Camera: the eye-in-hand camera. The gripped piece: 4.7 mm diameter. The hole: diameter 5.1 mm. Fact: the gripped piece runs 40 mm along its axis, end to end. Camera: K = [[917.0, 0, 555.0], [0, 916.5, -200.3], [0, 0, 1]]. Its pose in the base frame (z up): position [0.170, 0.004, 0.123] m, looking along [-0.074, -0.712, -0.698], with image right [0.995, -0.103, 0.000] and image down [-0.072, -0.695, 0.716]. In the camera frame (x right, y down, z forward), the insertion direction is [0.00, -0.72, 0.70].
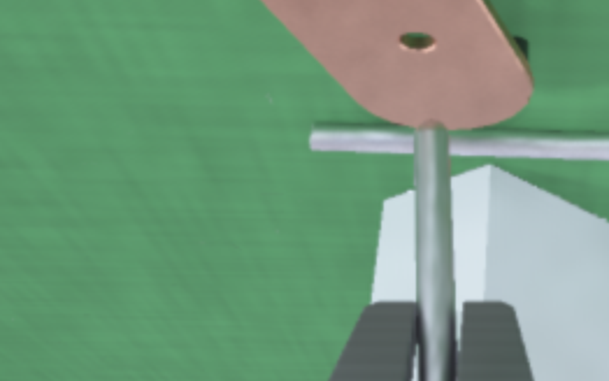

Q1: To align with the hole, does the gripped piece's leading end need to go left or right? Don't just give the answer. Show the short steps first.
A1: Tip at (431, 120), hole at (416, 42)
Gap along the axis ≈ 11.5 mm
Pushed straight in, it lands at (438, 42)
Its miss has a component of 21.7 px right
Scale that way ≈ 7.1 px/mm
Offset = 21.7 / 7.1 = 3.1 mm
Answer: Left

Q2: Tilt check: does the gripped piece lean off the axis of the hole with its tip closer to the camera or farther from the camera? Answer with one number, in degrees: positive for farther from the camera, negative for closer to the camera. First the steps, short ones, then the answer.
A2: If it were straight, the gripped piece would be seen about 65° from end-on
It's seen about 72° from end-on
Its back end leans 72 - 65 = 7° farther from the camera, so its tip points closer to the camera
Answer: -7

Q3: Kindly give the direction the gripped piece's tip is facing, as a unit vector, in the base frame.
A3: [-0.09, 0.14, -0.99]

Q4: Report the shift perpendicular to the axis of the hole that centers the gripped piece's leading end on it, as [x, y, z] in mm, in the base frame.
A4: [-3.1, 0.3, 0.0]

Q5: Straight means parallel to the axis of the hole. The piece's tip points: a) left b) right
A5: a

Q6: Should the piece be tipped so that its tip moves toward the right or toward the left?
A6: Its tip should move toward the right.
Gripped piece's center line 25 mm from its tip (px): (436, 335)
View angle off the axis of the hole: 61°
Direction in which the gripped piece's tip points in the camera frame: [-0.11, -0.80, 0.60]
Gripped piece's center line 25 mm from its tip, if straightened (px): (410, 330)
